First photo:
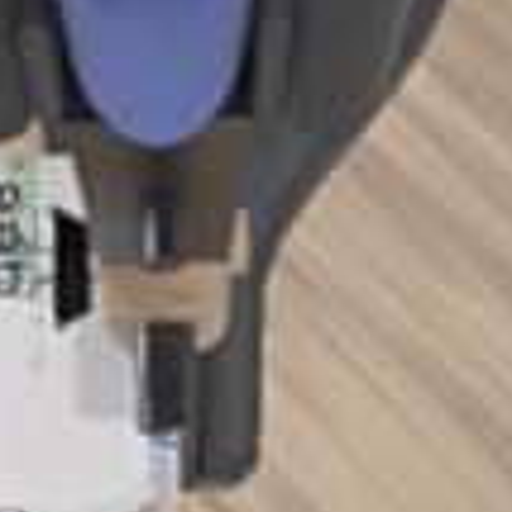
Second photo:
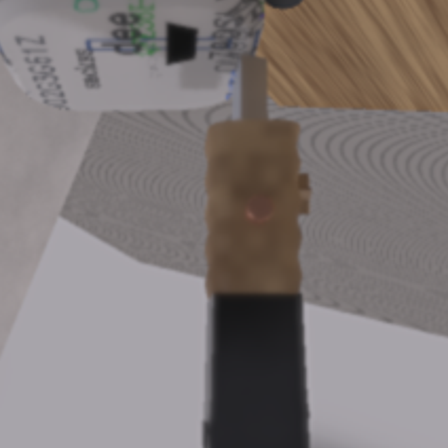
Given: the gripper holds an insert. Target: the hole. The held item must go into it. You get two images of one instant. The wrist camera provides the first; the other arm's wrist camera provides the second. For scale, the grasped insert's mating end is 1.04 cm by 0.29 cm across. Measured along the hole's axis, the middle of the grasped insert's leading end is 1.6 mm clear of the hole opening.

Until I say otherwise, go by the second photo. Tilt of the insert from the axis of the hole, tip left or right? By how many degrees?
0 degrees
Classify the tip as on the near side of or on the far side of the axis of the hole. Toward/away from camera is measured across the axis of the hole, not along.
Far side
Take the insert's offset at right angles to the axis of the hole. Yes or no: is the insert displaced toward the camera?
No
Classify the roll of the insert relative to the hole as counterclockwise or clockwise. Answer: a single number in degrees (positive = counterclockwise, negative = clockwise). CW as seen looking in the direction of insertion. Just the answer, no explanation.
0
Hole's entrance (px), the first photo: [72, 267]
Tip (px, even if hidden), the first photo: [164, 302]
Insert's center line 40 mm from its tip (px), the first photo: [158, 85]
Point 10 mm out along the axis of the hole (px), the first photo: [64, 223]
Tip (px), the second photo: [249, 71]
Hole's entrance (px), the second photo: [181, 44]
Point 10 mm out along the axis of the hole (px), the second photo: [181, 136]
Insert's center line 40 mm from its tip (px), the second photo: [252, 438]
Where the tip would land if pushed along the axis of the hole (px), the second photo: [249, 57]
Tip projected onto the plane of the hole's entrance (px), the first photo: [164, 308]
